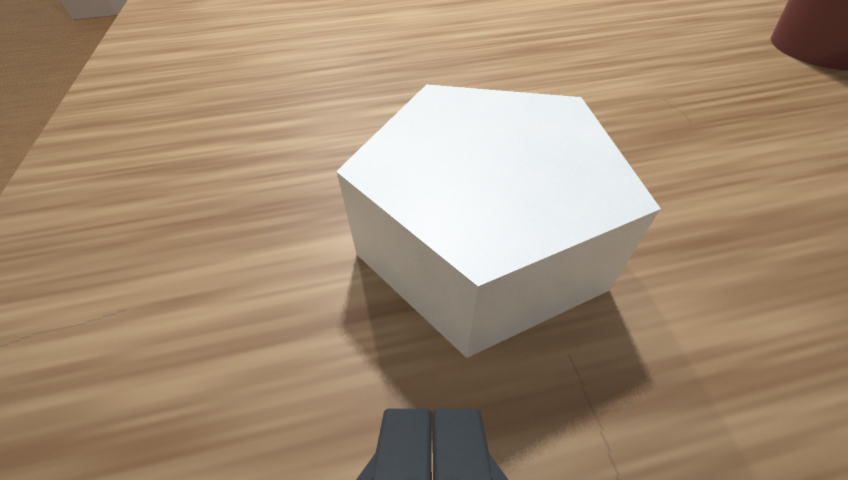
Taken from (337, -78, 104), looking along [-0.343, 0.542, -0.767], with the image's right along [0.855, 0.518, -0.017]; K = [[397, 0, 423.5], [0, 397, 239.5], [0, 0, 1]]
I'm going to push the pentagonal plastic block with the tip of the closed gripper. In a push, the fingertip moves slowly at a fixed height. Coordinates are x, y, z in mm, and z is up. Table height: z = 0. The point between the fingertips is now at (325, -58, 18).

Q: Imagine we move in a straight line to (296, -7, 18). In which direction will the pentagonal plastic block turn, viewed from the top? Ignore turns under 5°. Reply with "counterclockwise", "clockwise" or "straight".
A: clockwise
